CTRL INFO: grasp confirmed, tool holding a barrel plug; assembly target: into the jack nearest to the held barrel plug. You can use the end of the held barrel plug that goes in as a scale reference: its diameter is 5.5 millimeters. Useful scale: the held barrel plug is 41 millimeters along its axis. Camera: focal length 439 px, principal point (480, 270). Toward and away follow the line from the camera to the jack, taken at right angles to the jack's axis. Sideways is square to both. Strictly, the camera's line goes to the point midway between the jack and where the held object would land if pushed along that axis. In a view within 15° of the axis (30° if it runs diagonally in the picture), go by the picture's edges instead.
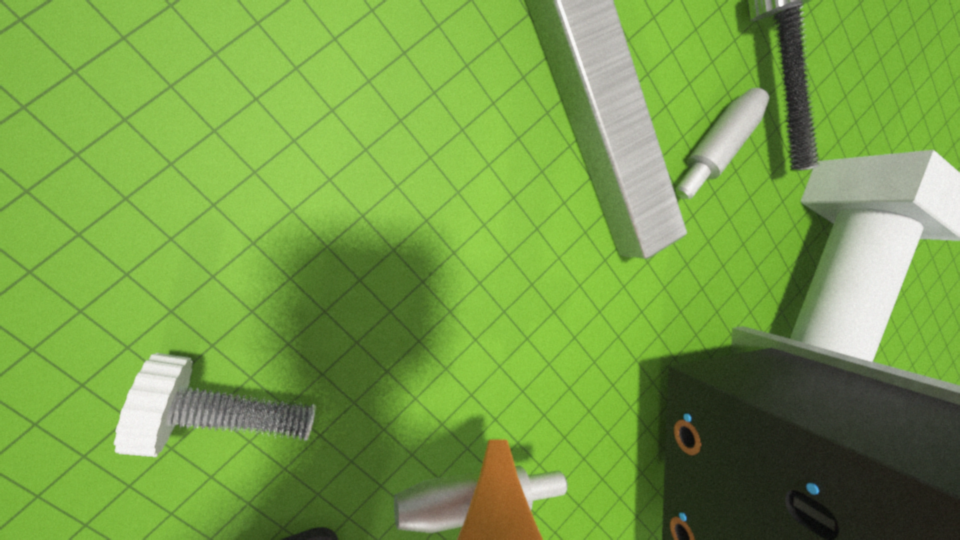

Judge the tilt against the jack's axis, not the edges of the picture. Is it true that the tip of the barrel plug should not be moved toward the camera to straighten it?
No

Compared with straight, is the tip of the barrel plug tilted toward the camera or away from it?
The tip is tilted 3° away from the camera.

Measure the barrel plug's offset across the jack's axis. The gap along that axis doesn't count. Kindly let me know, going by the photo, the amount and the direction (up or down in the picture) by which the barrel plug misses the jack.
Down, 2.9 mm

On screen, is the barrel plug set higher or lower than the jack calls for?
lower

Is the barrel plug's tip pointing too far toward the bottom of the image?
Yes
